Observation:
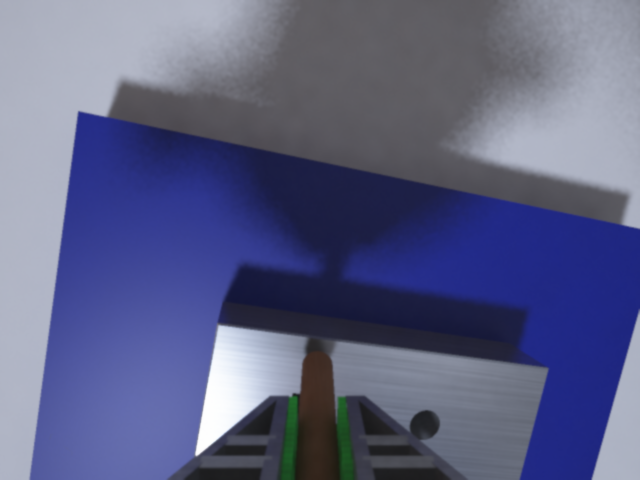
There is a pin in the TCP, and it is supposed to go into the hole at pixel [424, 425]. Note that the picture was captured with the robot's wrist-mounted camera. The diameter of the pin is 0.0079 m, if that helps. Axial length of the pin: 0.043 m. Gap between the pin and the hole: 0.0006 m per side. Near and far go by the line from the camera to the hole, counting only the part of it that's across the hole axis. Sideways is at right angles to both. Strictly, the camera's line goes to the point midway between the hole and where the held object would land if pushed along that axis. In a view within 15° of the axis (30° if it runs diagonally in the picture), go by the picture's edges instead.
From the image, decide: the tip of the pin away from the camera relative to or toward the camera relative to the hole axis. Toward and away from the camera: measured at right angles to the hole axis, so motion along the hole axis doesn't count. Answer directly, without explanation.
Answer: Toward

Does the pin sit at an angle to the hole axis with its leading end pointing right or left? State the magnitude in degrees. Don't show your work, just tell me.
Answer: 10 degrees right

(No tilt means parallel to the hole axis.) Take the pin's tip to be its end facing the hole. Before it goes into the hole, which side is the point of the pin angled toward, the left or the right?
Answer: It's angled toward the right.

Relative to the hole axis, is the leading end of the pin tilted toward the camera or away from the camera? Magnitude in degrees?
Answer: 1 degree toward
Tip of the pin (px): (317, 365)
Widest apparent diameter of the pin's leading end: 31 px
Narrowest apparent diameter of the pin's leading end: 27 px
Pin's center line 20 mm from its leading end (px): (317, 414)
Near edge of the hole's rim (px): (418, 412)
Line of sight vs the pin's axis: 30 degrees
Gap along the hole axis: 5 mm
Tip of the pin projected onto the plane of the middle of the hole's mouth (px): (314, 357)
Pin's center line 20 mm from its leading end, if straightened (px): (331, 405)
